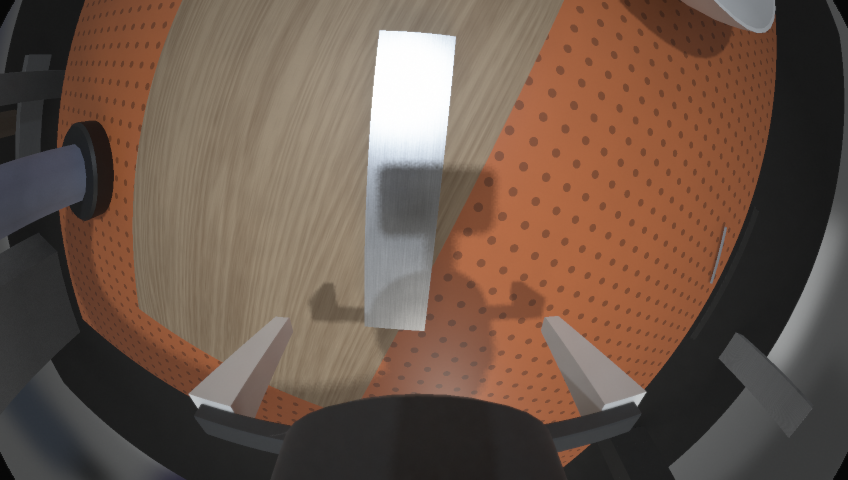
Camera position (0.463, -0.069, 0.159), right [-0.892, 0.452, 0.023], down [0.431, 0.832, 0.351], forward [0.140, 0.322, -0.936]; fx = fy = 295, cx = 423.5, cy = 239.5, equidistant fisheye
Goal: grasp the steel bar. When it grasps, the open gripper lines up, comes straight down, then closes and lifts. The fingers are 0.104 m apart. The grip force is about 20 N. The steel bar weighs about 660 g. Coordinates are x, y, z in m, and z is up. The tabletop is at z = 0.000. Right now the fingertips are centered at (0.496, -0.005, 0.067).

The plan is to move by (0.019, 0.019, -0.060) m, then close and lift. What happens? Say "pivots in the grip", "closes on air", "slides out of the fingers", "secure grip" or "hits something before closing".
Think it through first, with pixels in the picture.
Open fingertips: (320, 299) and (487, 300)
Their height above the table: 0.007 m
Way in: clear.
The fingers overlap it by 0.007 m from their tips.
Width at the pads: 0.036 m
Once gripped, the pads press on it head-on.
Weight: about 660 g
Center of mass: (403, 192), 0.067 m horizontally from the middle of where it's gripped
That's more twist than the pads can resist.
Answer: pivots in the grip

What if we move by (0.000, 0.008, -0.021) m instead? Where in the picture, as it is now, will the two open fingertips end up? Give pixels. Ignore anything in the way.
(316, 311) and (531, 310)

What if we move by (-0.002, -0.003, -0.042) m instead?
(318, 271) and (515, 271)
